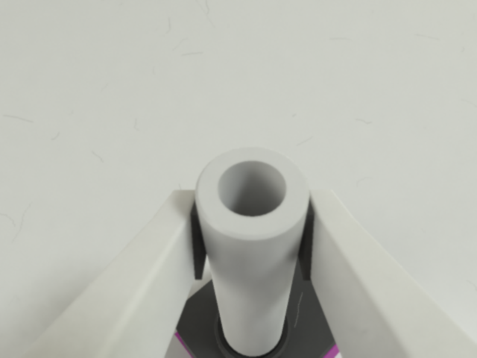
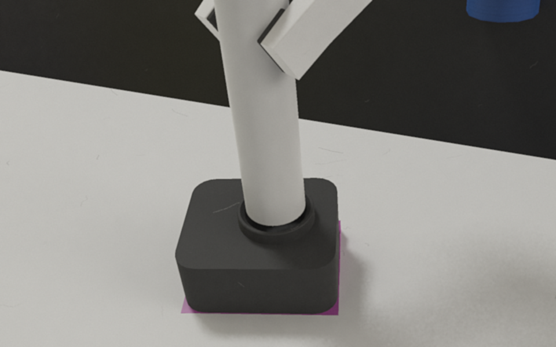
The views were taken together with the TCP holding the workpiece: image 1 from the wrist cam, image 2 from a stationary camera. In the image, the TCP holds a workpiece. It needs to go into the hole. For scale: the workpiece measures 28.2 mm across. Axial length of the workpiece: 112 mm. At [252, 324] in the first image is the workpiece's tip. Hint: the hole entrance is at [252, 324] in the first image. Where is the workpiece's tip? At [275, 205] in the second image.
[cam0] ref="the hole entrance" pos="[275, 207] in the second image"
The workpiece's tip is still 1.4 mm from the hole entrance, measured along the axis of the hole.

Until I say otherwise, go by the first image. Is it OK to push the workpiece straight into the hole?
Yes. It's lined up and straight, so push it straight in.
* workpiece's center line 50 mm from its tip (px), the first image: [252, 284]
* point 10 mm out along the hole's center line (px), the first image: [252, 318]
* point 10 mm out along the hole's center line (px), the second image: [273, 191]
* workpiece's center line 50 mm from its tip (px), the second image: [265, 117]
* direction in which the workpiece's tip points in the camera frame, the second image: [0.09, 0.78, 0.62]
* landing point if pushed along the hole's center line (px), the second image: [275, 207]
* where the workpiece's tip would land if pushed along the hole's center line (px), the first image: [252, 325]
